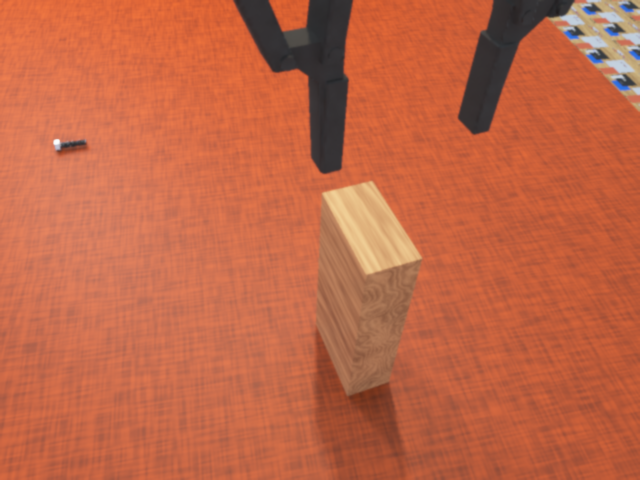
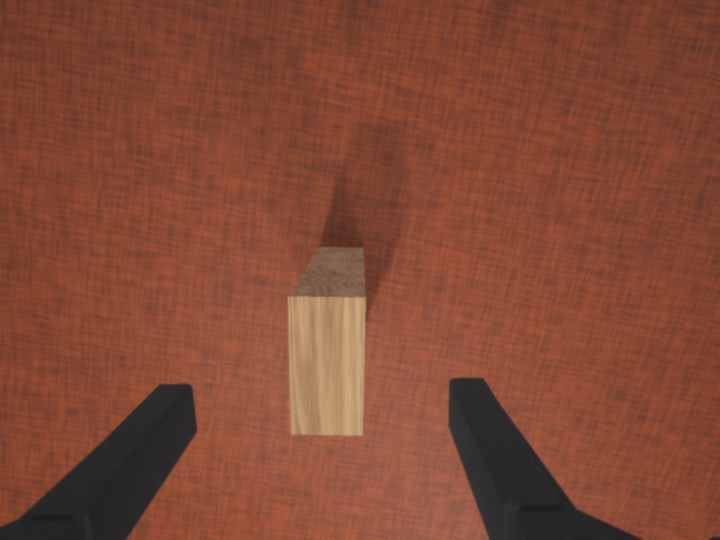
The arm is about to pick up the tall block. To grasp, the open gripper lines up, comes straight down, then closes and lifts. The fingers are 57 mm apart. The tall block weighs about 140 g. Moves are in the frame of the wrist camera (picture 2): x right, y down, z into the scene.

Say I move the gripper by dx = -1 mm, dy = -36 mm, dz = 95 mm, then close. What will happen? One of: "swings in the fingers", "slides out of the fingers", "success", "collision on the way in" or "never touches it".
never touches it

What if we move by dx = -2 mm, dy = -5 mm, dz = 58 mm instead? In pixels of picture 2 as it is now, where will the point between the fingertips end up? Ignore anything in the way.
(330, 339)

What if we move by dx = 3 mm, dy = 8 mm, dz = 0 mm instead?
(336, 441)
